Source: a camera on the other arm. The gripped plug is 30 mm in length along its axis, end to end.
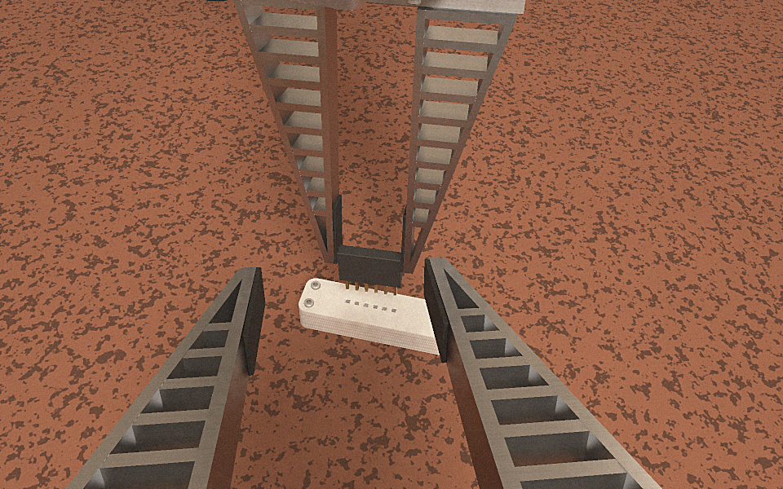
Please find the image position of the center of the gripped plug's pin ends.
[371, 291]
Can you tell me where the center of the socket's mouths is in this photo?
[370, 305]
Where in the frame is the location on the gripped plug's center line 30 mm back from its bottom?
[369, 252]
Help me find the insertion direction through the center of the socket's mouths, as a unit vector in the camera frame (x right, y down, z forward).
[-0.05, 0.68, 0.73]
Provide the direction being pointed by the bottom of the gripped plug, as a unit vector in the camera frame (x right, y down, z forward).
[0.00, 0.68, 0.73]
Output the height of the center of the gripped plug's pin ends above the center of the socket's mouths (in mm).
13 mm
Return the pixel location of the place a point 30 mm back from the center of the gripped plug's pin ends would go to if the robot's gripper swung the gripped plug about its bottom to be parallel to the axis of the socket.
[373, 253]
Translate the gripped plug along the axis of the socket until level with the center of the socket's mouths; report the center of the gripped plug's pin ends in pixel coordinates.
[370, 305]
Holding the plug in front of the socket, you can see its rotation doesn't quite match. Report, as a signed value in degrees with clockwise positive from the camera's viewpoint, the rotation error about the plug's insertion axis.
-2 degrees
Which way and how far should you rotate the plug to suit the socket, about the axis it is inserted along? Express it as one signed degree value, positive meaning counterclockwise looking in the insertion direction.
-2°
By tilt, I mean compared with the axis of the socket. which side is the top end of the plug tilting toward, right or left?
left
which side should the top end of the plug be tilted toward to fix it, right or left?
right
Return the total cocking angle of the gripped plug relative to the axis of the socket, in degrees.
3 degrees
